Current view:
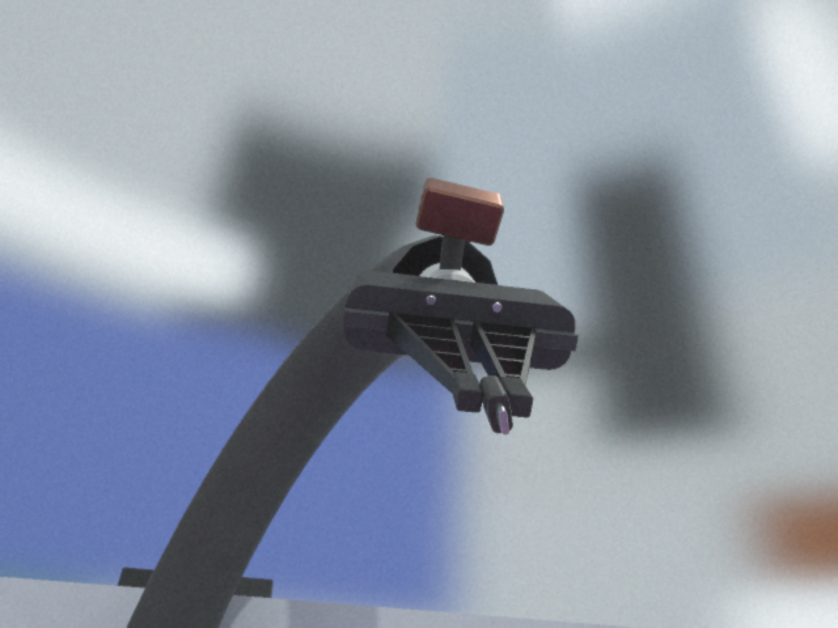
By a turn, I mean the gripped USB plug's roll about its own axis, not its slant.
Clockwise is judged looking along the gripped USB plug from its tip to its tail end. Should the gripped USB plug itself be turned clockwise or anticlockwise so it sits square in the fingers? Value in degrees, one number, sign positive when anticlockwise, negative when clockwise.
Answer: -17
